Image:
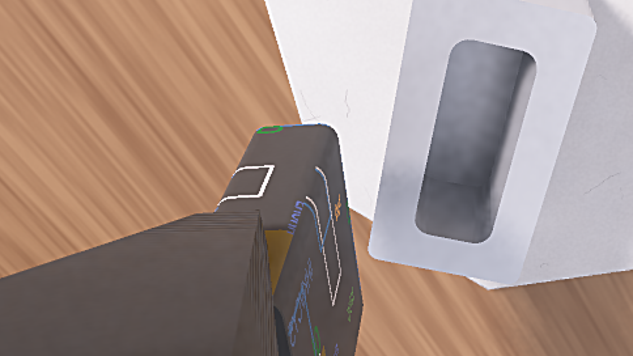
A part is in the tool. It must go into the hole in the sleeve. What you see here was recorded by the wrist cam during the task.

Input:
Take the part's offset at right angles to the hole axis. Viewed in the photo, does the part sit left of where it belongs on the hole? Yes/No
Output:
Yes
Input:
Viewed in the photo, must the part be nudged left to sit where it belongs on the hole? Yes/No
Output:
No
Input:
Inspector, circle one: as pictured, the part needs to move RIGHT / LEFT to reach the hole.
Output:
Right
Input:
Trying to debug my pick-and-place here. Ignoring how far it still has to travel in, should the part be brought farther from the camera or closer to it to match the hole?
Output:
Closer
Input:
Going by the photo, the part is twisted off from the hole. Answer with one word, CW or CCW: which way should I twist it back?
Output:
CW
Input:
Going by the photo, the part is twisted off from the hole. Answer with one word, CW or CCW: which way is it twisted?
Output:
CCW
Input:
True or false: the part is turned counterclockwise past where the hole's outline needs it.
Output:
True
